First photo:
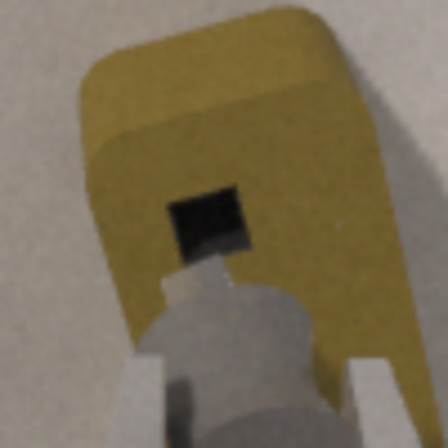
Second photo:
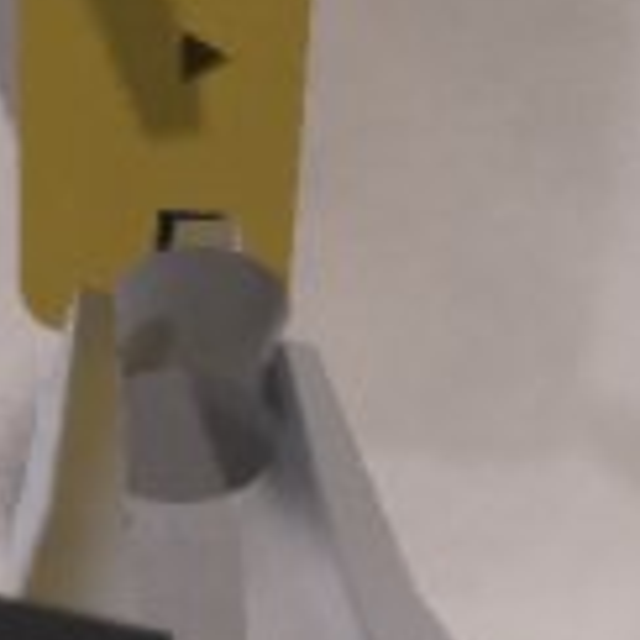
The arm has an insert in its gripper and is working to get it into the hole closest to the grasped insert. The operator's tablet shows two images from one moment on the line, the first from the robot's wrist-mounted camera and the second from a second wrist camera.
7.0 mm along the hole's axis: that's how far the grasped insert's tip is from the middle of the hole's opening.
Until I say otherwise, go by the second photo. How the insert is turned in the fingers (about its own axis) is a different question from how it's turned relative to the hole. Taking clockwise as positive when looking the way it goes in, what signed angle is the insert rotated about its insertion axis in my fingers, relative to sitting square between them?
-23°
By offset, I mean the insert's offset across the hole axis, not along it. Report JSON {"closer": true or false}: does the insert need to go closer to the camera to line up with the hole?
{"closer": false}
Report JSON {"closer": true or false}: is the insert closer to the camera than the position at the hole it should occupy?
{"closer": true}
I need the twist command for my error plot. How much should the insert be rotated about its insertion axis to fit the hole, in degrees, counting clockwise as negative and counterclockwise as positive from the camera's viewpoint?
-8°
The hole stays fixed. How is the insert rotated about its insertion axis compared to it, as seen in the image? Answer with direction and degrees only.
counterclockwise 8 degrees
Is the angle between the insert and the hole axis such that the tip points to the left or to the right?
Right
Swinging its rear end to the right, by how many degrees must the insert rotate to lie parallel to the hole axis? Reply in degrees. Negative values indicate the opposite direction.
+3
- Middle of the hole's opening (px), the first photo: (209, 226)
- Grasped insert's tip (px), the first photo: (201, 291)
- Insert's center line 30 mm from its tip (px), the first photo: (251, 445)
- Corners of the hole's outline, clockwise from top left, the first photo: (168, 205), (233, 188), (249, 247), (185, 264)
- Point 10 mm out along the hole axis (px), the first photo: (219, 269)
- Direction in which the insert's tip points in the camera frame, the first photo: [-0.13, -0.47, 0.87]
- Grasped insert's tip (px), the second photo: (211, 246)
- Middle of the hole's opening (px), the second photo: (190, 242)
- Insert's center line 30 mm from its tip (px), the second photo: (183, 400)
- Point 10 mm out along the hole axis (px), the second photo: (186, 286)
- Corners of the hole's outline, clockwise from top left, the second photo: (159, 211), (223, 215), (220, 271), (157, 268)
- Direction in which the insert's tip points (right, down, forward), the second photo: [0.14, -0.49, 0.86]
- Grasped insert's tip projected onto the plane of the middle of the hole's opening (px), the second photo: (213, 215)
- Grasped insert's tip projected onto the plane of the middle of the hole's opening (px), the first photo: (195, 260)
